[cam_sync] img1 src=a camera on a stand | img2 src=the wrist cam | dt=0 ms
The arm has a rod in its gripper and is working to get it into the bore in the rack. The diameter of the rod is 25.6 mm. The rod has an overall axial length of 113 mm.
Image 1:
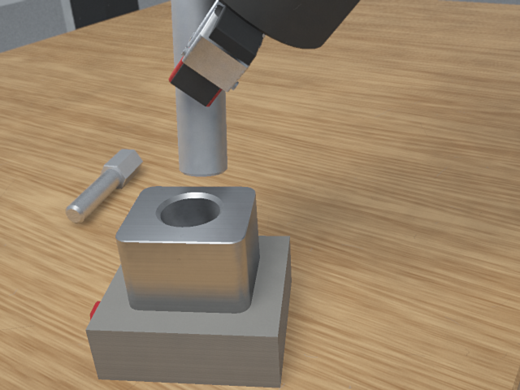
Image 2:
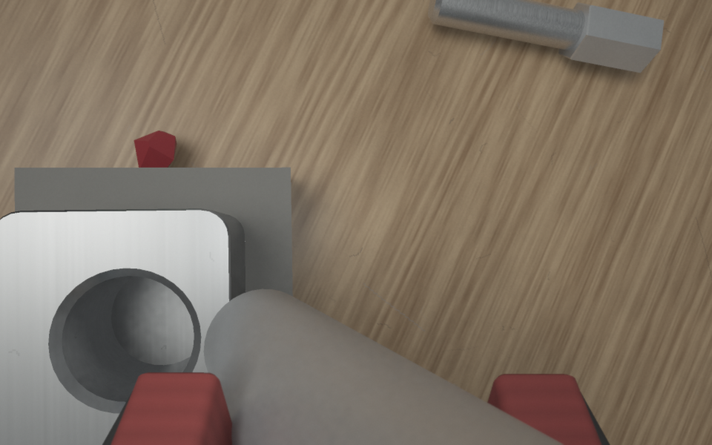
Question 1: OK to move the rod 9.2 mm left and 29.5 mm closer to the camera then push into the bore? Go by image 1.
No. Tilt the rod's rear end 4° left and 13° closer to the camera, pivoting on its tip. Then make that move, and slide it straight in.
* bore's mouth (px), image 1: (189, 209)
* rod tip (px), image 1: (203, 171)
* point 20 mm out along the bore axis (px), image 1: (185, 172)
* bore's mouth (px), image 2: (126, 340)
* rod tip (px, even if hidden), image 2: (261, 343)
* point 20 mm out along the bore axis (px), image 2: (92, 363)
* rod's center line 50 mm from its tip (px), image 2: (330, 426)
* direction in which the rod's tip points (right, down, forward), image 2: [-0.37, 0.00, 0.93]
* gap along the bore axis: 4.8 mm
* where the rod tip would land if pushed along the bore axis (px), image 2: (262, 339)
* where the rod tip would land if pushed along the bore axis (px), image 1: (204, 179)
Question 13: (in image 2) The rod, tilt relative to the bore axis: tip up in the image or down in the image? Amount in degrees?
up, 1°
